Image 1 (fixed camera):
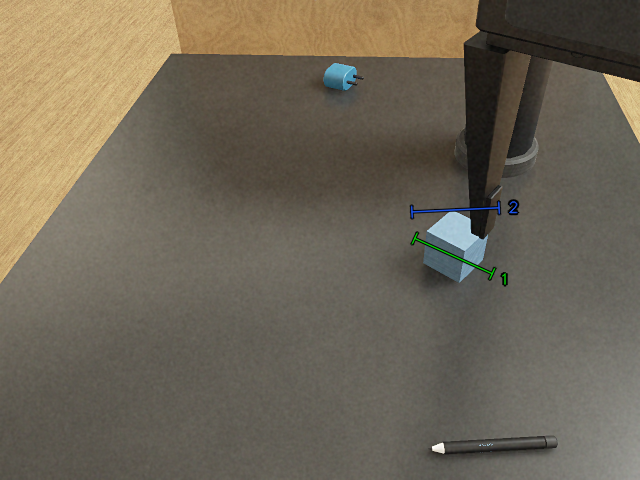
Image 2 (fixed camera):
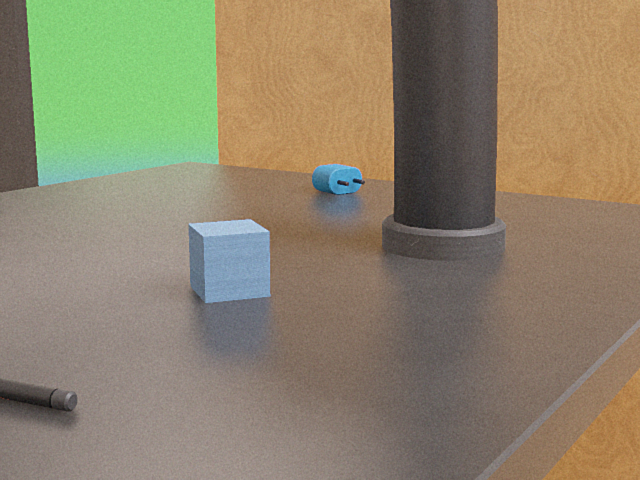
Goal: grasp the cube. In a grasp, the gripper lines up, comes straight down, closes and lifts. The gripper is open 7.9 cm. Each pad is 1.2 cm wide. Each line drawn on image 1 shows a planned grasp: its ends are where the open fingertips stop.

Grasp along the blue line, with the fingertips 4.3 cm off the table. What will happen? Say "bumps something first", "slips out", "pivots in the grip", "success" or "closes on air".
closes on air

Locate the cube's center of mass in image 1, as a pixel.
(455, 245)
